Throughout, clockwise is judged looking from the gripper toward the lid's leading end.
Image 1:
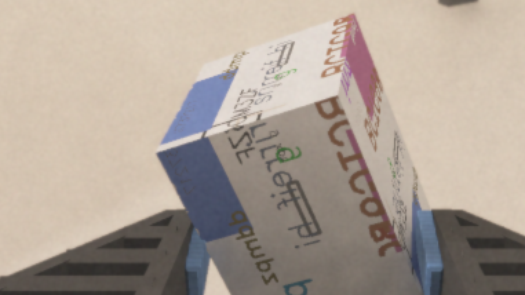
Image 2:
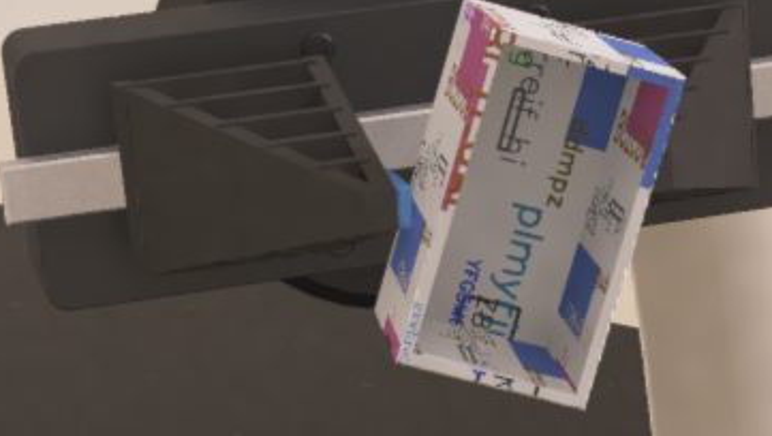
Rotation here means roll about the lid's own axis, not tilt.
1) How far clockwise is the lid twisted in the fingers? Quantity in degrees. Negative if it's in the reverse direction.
-22
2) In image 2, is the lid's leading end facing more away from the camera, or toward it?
toward
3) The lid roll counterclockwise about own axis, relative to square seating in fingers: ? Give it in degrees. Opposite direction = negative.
22
